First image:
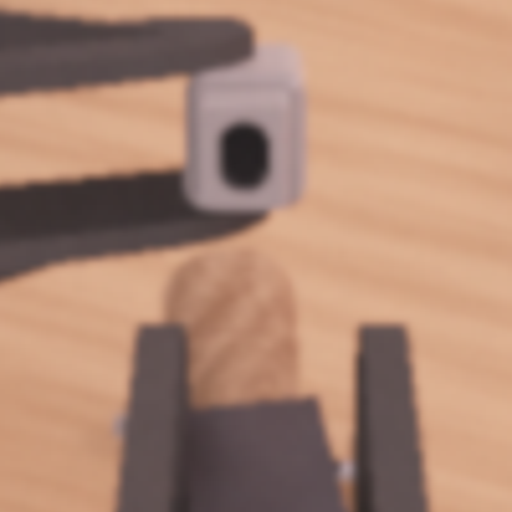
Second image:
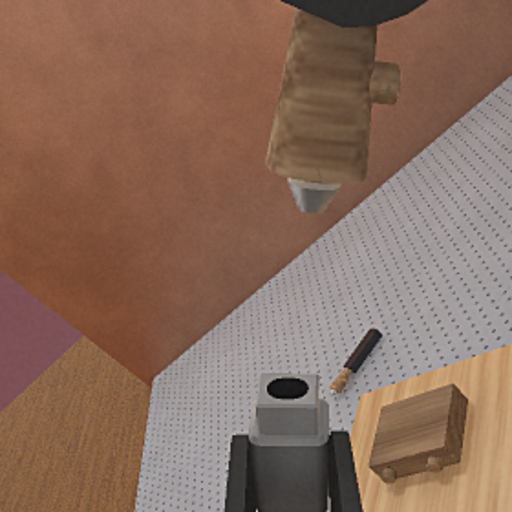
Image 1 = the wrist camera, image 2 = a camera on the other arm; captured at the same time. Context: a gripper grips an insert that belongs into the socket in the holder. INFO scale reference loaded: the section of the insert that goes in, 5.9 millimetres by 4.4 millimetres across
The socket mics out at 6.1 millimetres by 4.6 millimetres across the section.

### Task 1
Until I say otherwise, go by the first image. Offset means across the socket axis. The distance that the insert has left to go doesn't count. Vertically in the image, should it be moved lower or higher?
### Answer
Higher

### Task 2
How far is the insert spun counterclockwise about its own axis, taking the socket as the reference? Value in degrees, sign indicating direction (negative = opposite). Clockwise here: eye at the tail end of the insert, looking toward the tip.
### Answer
+5

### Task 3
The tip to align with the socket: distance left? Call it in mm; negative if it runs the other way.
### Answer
-0.9

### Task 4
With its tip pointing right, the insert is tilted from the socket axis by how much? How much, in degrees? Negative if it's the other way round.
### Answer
-5

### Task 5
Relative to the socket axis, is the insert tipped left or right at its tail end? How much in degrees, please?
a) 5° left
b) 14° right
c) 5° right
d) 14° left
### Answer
c

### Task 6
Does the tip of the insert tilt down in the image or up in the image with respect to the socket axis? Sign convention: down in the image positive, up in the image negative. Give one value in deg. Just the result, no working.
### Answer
-8

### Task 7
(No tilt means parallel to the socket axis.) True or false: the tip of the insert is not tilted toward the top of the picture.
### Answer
False
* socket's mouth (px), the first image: (244, 156)
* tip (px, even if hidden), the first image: (225, 296)
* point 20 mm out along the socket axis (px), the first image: (240, 213)
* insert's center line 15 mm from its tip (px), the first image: (242, 396)
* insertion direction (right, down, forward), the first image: [0.00, -0.25, 0.97]
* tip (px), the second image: (310, 208)
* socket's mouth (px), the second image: (287, 388)
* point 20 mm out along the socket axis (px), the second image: (281, 268)
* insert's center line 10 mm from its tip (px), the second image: (322, 118)
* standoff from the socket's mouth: 28.6 mm
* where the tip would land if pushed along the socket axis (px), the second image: (314, 392)
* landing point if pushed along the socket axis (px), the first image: (233, 202)

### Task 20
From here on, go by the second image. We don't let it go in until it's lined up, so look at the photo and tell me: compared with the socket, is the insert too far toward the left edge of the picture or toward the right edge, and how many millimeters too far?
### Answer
Toward the right edge, 3.8 mm

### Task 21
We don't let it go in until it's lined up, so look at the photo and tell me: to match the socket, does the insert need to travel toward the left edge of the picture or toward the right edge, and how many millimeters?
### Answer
Toward the left edge, 3.8 mm

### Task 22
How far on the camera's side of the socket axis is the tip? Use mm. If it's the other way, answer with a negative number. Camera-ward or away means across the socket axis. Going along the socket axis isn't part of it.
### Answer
+1.2
